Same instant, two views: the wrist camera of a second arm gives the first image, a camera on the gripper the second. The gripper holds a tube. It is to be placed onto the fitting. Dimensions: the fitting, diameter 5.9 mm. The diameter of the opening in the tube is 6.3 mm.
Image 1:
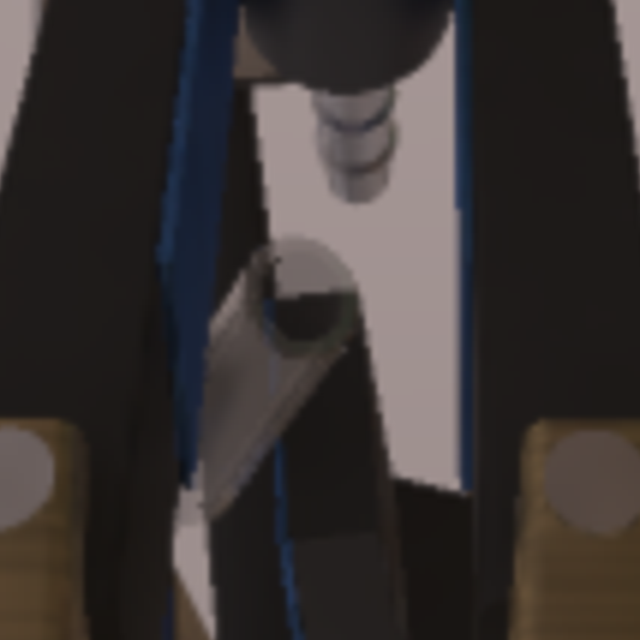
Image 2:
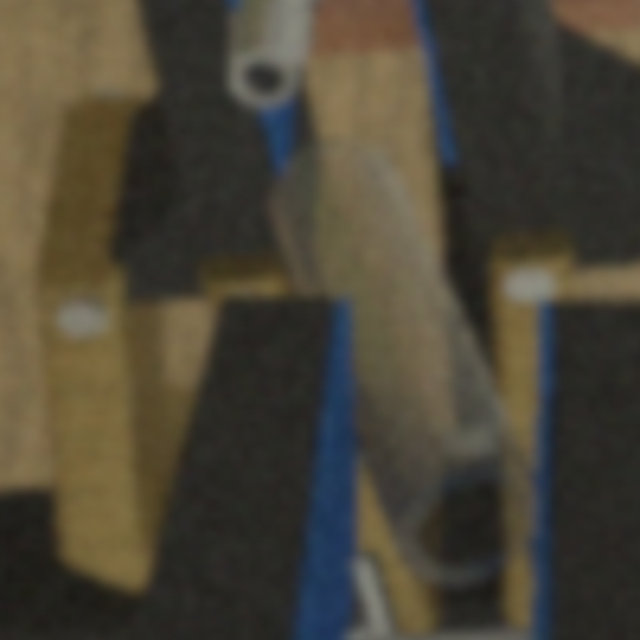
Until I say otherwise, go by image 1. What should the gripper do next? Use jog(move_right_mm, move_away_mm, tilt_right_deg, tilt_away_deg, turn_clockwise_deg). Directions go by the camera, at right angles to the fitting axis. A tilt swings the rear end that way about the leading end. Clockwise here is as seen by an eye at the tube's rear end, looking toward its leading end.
jog(4.7, 7.1, 19, -3, 0)
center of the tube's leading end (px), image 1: [302, 296]
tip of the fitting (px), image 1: [358, 173]
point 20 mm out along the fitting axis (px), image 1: [365, 296]
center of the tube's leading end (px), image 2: [332, 189]
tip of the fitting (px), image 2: [262, 78]
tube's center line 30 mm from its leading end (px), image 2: [454, 485]
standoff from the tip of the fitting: 2.8 mm
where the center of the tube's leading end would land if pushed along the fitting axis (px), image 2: [335, 163]
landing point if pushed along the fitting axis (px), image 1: [300, 278]
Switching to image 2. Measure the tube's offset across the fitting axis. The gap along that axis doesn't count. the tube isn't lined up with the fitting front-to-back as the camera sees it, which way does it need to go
forward, toward the camera
